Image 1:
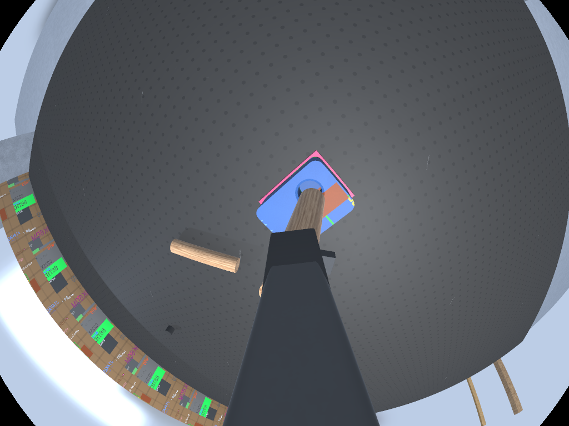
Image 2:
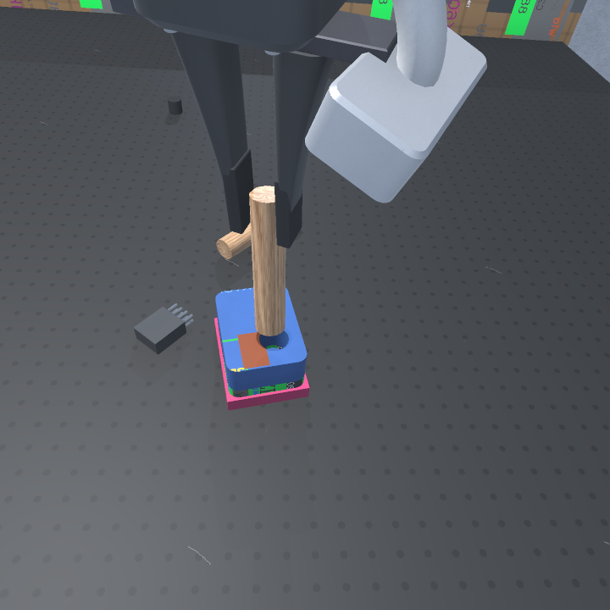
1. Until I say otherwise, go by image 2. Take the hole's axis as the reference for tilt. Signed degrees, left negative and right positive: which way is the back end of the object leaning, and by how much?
-2°
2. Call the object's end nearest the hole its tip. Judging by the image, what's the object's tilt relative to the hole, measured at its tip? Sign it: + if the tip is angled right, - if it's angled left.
2°
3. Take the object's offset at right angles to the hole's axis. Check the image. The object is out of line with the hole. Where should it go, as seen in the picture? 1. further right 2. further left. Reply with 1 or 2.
1
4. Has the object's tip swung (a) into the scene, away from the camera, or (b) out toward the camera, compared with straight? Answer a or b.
b
